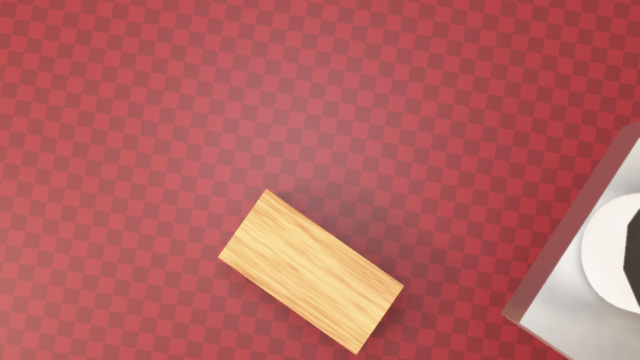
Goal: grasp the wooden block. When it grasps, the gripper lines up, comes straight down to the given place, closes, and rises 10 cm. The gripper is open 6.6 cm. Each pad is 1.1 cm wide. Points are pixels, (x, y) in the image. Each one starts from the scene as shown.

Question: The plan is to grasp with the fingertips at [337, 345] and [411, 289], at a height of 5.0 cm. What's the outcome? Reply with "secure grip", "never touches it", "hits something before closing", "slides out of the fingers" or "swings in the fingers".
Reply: slides out of the fingers

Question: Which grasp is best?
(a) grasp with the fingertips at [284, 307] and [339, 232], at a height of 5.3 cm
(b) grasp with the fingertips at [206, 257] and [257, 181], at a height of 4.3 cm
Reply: (a)

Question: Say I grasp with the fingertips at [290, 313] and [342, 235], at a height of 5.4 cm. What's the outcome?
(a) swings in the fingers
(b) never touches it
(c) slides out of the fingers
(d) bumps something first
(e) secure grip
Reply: e

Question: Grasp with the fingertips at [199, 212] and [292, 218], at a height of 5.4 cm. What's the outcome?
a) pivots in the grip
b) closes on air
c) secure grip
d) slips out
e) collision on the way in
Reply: e

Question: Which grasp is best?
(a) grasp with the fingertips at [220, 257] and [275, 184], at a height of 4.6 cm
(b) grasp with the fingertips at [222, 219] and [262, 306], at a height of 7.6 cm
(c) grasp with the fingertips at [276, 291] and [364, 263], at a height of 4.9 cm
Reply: (a)

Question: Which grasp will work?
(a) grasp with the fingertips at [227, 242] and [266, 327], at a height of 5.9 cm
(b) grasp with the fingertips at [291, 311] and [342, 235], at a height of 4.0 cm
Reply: (b)

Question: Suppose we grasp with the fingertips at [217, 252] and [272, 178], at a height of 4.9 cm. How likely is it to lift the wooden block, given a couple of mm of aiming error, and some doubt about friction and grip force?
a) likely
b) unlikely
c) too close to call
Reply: c
